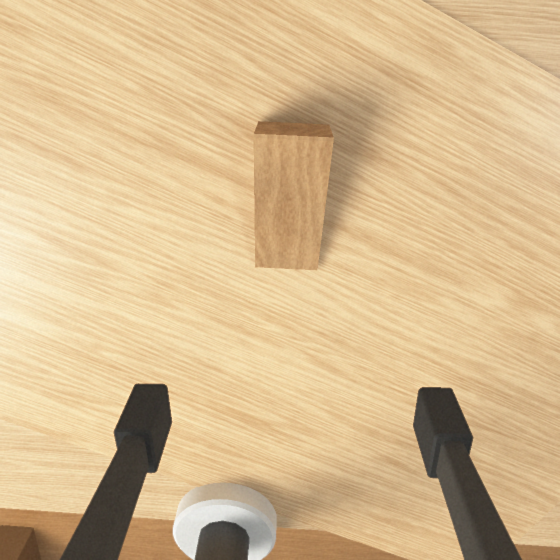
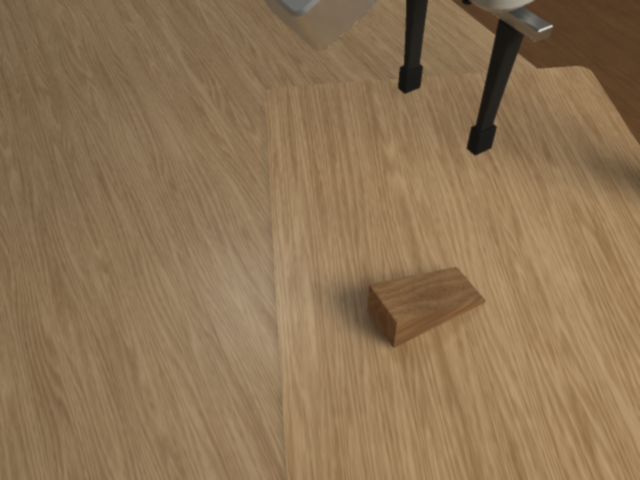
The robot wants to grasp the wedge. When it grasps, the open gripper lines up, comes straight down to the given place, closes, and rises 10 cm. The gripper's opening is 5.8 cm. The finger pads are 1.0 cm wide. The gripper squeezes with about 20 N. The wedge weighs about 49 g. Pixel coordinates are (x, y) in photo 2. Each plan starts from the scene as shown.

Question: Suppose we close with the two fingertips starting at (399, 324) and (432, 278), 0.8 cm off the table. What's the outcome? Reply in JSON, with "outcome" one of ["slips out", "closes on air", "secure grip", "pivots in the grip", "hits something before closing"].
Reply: {"outcome": "hits something before closing"}

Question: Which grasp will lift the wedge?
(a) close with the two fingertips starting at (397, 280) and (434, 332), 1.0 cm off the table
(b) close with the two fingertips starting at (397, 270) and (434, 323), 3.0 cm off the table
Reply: (a)

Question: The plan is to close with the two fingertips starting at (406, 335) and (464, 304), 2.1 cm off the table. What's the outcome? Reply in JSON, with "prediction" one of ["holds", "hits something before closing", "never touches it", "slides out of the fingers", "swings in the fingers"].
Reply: {"prediction": "hits something before closing"}

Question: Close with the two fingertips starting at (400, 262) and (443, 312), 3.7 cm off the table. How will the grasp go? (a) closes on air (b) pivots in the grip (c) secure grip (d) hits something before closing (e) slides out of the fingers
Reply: a

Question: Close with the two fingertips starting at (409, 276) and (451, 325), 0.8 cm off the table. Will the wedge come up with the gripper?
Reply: Yes.

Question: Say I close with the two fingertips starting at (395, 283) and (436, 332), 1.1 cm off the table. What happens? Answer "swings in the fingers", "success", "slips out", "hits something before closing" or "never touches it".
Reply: success

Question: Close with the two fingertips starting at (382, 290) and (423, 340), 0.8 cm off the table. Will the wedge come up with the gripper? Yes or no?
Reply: Yes

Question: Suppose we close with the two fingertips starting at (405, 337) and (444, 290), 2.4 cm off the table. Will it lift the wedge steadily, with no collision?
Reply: No

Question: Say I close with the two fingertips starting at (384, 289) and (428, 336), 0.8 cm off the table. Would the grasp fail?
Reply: No

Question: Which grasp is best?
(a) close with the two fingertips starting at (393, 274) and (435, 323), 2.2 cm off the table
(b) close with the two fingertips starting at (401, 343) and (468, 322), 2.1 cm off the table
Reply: (a)
